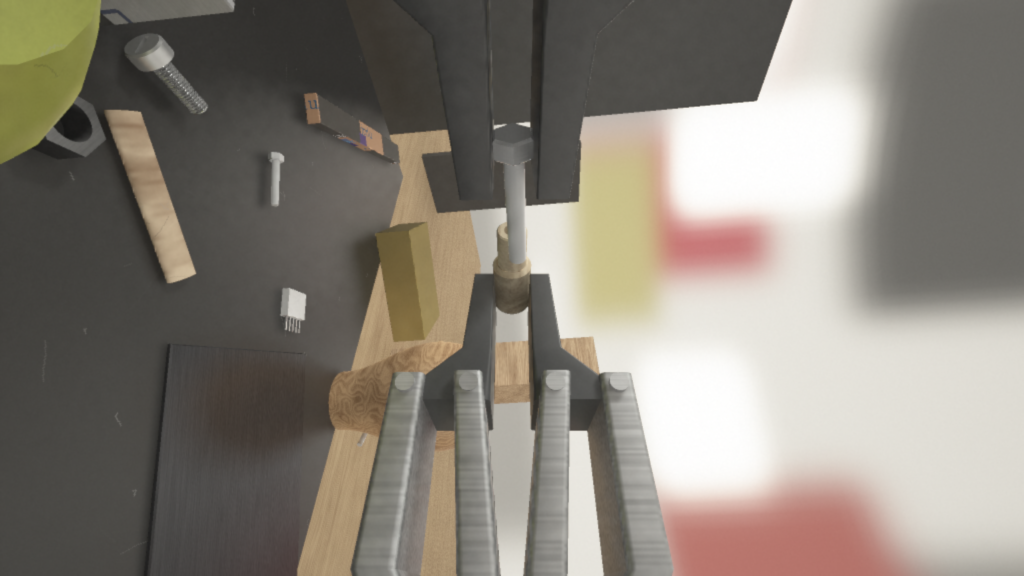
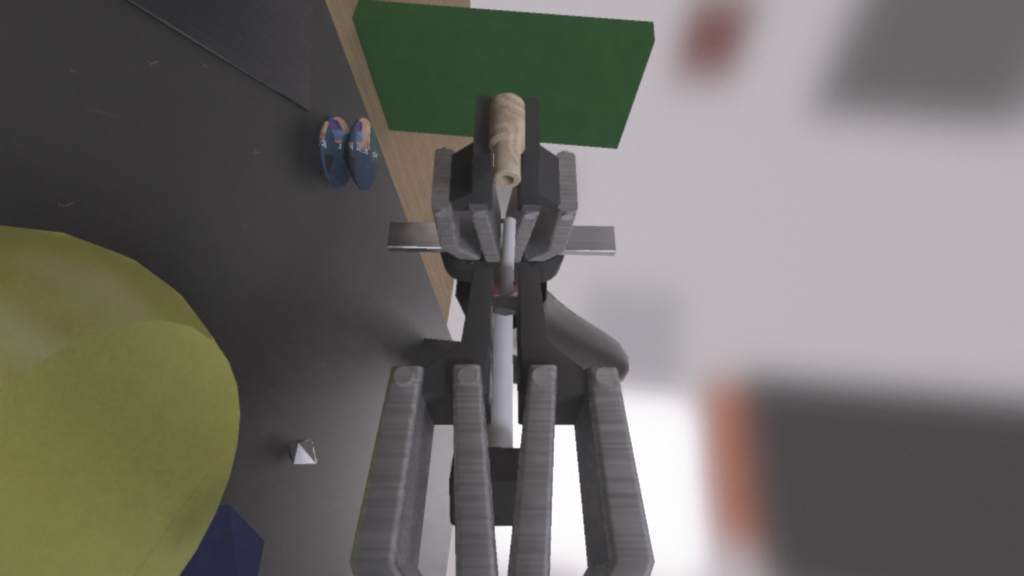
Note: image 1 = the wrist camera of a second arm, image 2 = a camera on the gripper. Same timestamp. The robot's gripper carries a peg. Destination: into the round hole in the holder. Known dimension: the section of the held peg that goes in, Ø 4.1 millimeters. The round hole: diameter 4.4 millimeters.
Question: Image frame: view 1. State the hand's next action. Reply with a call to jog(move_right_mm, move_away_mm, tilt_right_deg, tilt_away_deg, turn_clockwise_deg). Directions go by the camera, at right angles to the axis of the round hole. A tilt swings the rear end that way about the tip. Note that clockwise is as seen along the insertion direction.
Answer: jog(-1.5, 15.3, 2, 1, 0)
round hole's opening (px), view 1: (512, 230)
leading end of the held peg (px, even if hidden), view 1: (517, 259)
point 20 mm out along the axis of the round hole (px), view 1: (512, 165)
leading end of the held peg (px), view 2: (509, 219)
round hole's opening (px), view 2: (506, 180)
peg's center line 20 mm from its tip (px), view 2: (506, 274)
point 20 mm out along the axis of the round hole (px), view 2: (506, 237)
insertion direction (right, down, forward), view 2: [0.00, -0.91, 0.41]
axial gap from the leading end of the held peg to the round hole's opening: 4.1 mm
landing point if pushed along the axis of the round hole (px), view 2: (509, 209)
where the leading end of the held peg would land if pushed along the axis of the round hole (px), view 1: (517, 270)
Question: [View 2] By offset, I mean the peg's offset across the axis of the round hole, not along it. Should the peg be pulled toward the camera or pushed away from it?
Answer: pulled
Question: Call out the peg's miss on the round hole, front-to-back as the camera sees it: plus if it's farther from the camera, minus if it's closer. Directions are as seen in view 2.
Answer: +15.4 mm
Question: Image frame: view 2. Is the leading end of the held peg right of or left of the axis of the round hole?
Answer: right
